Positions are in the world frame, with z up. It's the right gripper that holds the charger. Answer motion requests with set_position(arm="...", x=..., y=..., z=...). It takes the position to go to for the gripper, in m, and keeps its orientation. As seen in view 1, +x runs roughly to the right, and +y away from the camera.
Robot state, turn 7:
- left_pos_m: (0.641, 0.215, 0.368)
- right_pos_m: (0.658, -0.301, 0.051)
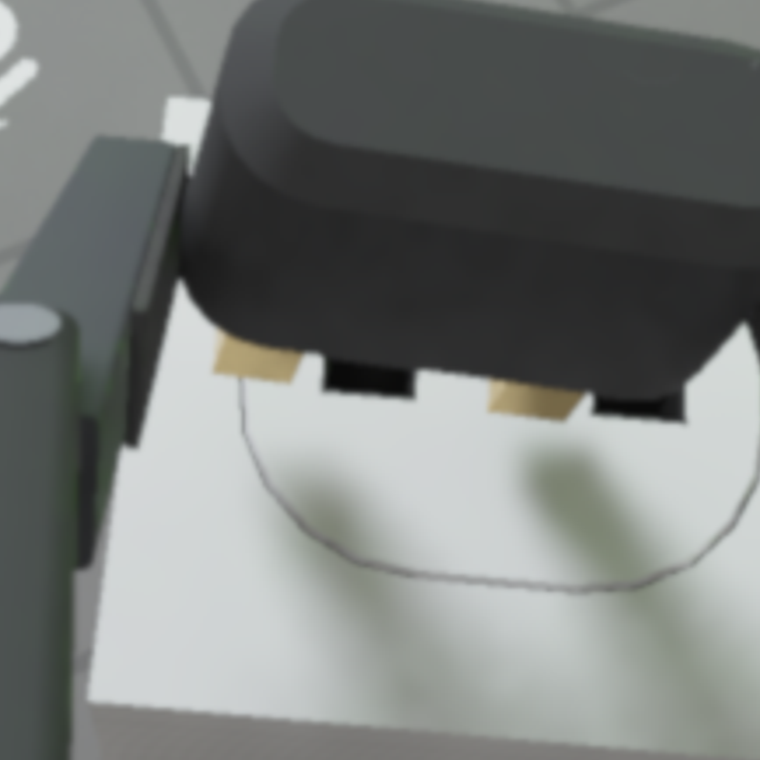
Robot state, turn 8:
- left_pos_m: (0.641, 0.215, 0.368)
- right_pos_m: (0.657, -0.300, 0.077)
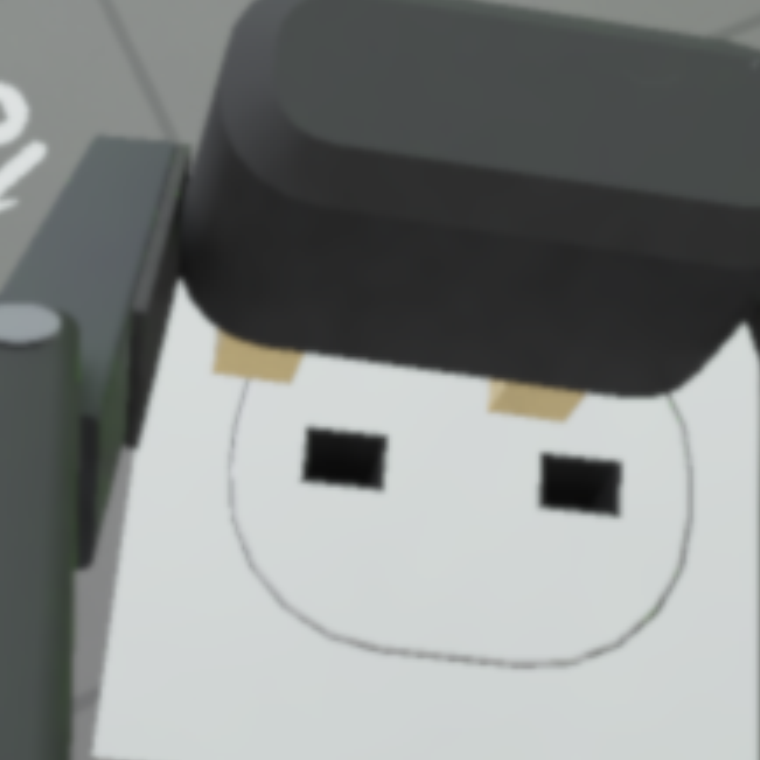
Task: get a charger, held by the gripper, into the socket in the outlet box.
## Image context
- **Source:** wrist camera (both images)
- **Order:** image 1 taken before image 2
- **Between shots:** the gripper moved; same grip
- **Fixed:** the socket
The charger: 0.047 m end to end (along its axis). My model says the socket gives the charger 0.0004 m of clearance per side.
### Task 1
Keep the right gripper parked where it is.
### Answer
set_position(arm="right", x=0.657, y=-0.300, z=0.077)
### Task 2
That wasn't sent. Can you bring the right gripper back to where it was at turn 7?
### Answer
set_position(arm="right", x=0.658, y=-0.301, z=0.051)
